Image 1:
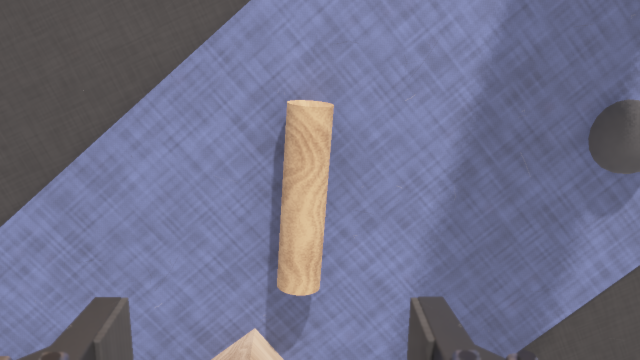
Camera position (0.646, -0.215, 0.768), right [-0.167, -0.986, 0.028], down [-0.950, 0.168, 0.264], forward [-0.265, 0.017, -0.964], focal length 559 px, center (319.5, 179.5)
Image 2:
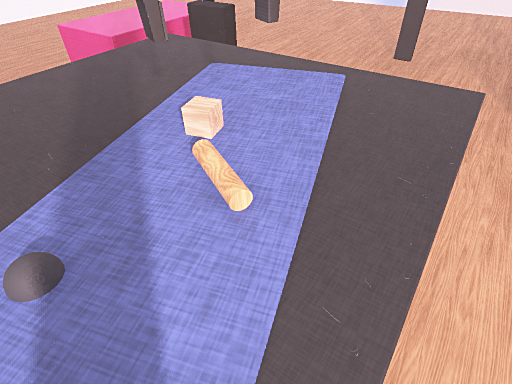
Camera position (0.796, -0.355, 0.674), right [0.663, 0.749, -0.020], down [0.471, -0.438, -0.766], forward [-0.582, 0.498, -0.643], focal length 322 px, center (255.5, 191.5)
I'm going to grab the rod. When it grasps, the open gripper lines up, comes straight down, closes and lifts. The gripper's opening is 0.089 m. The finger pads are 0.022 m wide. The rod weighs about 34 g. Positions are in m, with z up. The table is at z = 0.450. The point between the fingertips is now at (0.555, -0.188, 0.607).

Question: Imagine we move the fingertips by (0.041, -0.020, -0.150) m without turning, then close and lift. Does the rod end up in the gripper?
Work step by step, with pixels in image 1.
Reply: Open fingertips: (227, 119) and (385, 120)
Their height above the table: 0.006 m
Way in: clear.
The fingers overlap it by 0.019 m from their tips.
Width at the pads: 0.026 m
Once gripped, the pads press on it head-on.
Weight: about 34 g
Center of mass: (304, 198), 0.047 m horizontally from the middle of where it's gripped
The pads can hold that.
Answer: Yes.

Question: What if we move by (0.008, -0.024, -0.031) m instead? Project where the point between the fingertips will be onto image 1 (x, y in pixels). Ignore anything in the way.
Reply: (335, 255)

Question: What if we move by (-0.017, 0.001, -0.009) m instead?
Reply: (279, 358)

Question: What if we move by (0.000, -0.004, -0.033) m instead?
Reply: (287, 280)

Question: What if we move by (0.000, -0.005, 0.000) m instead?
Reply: (285, 325)

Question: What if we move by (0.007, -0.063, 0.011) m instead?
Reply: (470, 292)

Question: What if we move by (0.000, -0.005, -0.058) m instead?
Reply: (289, 255)
